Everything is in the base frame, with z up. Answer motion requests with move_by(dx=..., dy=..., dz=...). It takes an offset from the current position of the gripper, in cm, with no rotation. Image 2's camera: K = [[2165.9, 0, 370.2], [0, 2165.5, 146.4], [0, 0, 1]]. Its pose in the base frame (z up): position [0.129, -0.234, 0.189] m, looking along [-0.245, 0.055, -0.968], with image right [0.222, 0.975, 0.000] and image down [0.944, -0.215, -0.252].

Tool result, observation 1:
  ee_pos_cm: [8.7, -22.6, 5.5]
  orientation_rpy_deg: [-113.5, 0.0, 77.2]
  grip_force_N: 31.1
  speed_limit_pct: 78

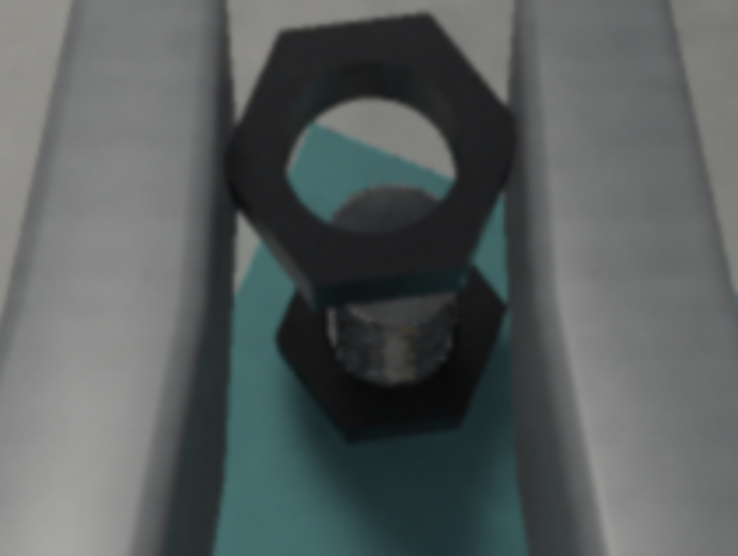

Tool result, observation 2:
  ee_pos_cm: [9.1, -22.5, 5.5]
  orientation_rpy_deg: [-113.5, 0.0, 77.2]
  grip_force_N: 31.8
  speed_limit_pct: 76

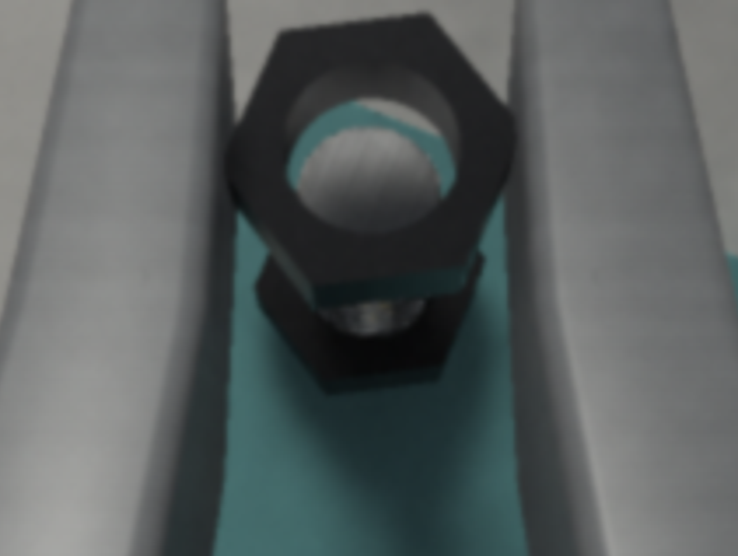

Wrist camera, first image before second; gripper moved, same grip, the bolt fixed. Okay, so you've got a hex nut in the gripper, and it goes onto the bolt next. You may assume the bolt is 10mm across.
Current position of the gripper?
[9.1, -22.5, 5.5]
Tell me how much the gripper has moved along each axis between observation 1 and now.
[0.4, 0.1, 0.0]
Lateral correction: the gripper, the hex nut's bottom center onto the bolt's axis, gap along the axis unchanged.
move_by(dx=0.0, dy=0.0, dz=0.0)
